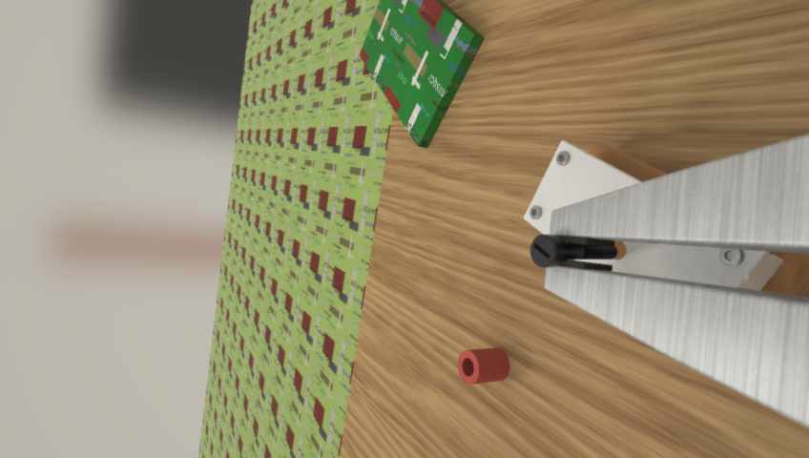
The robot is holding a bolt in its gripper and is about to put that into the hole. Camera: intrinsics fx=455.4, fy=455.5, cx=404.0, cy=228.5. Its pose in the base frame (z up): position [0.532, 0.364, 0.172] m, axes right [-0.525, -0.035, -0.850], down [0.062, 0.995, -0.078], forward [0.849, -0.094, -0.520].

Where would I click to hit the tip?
x=611, y=251

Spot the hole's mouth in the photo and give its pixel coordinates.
x=617, y=250

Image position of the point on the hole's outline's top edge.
x=618, y=240

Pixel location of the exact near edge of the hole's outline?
x=626, y=250

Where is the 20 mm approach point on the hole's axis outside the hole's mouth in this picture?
x=577, y=246

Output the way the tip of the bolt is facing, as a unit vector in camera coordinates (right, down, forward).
[0.84, 0.04, 0.54]

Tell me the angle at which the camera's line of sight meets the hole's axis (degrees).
33°

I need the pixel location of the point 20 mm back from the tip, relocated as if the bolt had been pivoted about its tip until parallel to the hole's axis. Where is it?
x=570, y=248

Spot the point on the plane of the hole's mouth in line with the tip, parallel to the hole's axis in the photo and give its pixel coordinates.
x=615, y=252

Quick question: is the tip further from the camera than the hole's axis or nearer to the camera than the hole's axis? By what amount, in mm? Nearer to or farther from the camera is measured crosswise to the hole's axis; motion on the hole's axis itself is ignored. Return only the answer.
further, 1 mm

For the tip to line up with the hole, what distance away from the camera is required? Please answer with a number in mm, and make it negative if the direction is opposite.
-1

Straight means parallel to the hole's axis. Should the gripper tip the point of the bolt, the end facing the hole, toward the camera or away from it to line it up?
Toward the camera

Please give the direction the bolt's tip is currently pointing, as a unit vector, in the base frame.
[0.02, -0.04, -1.00]

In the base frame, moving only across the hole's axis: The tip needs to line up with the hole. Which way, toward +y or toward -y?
-y

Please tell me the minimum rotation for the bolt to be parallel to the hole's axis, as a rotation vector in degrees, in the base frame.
[3, 1, 0]

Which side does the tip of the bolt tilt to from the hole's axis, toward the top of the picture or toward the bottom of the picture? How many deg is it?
up, 2°

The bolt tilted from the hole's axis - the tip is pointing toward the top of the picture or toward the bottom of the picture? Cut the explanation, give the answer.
up
